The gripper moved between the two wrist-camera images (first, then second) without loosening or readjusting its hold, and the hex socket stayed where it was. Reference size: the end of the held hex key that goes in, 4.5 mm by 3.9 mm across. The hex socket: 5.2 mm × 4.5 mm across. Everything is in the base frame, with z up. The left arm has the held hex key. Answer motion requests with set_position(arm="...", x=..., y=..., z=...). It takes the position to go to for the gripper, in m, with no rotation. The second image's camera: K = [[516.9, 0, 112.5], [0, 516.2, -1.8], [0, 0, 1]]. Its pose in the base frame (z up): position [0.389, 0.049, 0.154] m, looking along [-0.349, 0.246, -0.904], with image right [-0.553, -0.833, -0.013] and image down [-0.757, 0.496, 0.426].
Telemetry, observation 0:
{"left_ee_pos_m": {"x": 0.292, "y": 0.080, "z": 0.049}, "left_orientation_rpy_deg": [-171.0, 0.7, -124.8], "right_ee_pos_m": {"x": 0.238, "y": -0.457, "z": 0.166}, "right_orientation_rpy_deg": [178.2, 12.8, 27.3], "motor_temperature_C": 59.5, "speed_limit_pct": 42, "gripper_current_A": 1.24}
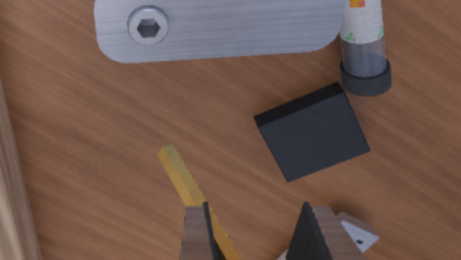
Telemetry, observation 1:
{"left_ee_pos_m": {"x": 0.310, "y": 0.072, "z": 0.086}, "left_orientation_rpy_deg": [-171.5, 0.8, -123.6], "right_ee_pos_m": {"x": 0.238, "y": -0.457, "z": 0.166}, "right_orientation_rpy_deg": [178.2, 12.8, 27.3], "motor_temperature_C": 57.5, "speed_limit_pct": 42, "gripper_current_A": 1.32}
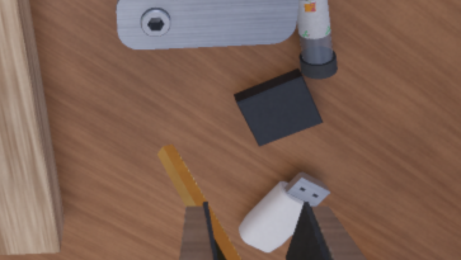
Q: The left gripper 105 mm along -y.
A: set_position(arm="left", x=0.310, y=-0.033, z=0.086)
